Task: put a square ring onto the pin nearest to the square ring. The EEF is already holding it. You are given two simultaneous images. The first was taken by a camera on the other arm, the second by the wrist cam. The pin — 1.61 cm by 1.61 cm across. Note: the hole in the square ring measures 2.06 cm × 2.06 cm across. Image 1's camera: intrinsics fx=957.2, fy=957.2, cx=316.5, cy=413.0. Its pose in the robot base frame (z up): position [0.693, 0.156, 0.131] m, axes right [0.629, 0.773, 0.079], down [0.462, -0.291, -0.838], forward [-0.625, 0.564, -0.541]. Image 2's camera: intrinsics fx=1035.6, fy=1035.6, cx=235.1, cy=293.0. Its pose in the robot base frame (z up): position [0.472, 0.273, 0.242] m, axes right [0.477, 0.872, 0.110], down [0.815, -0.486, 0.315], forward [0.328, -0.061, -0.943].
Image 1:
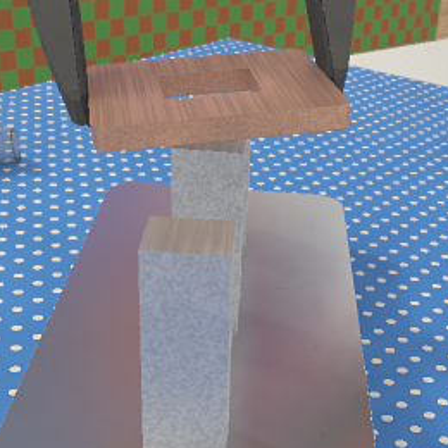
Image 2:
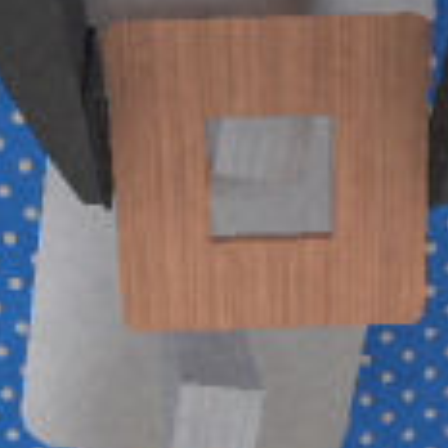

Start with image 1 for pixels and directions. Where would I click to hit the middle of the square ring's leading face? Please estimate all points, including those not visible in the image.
[210, 106]
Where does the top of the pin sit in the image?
[210, 139]
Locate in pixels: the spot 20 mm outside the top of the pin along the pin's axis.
[211, 48]
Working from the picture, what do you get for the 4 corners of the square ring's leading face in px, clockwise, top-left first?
[90, 87], [302, 69], [352, 129], [94, 154]
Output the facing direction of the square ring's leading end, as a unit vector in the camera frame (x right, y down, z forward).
[0.03, 0.84, 0.55]
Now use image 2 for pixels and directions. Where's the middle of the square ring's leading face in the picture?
[269, 174]
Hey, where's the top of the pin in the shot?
[265, 134]
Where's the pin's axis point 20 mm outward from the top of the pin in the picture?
[282, 156]
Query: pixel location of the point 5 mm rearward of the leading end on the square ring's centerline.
[270, 180]
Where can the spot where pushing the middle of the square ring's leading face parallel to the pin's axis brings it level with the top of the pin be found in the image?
[262, 163]
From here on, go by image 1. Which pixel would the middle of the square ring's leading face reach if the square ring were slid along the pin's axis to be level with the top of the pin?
[209, 146]
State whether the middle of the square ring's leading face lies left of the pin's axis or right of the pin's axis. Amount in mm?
0.0 mm
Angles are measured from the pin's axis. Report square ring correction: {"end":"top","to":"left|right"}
{"end":"top","to":"right"}
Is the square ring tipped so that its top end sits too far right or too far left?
left
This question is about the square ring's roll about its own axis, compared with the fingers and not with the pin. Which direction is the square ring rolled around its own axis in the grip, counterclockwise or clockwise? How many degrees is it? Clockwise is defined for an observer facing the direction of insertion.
counterclockwise, 2°
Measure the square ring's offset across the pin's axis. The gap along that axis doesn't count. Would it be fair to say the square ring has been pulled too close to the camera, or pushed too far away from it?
pulled
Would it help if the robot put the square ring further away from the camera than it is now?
Yes
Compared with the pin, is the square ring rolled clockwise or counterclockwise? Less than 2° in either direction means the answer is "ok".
counterclockwise
